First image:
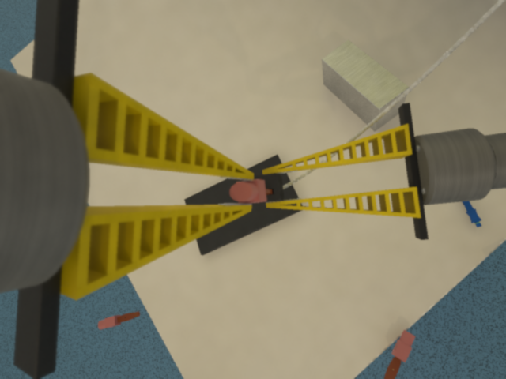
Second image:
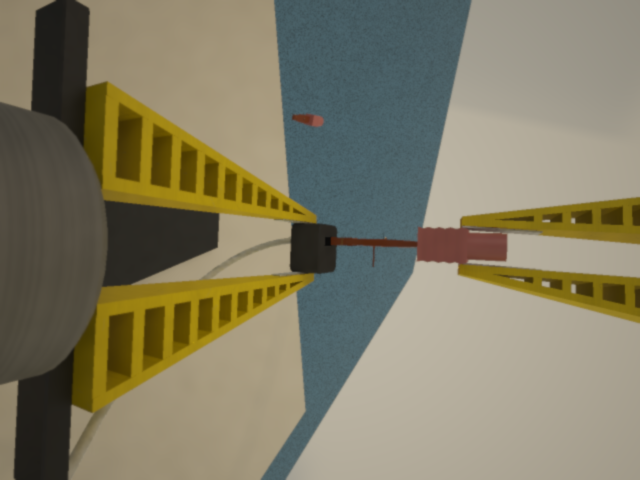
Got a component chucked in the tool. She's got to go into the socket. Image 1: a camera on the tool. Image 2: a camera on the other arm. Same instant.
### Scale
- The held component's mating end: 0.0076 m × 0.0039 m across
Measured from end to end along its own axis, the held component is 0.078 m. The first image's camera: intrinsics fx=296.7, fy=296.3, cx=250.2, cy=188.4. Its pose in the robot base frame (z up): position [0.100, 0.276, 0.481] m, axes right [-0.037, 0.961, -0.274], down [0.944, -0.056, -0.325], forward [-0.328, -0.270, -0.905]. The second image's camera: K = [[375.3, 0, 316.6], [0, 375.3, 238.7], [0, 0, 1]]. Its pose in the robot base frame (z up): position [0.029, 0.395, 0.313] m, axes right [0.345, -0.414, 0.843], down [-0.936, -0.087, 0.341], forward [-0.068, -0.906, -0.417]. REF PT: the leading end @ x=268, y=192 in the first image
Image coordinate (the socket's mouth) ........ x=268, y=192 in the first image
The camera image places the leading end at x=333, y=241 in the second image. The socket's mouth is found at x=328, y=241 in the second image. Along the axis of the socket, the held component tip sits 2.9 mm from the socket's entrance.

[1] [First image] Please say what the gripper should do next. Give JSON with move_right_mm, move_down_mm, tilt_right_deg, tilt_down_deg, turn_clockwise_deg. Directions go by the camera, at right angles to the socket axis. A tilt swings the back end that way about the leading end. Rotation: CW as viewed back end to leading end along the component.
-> {"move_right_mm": 0.0, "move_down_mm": -0.2, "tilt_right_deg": 0, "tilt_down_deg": 0, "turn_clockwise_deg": 0}
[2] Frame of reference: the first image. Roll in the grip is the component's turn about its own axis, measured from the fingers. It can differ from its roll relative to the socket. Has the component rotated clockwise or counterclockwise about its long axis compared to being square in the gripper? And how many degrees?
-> Can't tell exactly from this view: somewhere between 7° counterclockwise and 35° counterclockwise. A closer look or another angle would help.
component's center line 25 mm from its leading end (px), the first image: x=261, y=192
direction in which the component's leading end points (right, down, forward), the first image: [0.27, 0.01, 0.96]
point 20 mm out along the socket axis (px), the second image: x=366, y=242
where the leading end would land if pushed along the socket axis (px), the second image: x=328, y=241
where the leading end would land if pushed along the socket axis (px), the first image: x=268, y=192
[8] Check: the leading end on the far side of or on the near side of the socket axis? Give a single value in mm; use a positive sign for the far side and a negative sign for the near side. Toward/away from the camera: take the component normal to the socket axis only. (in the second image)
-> 0
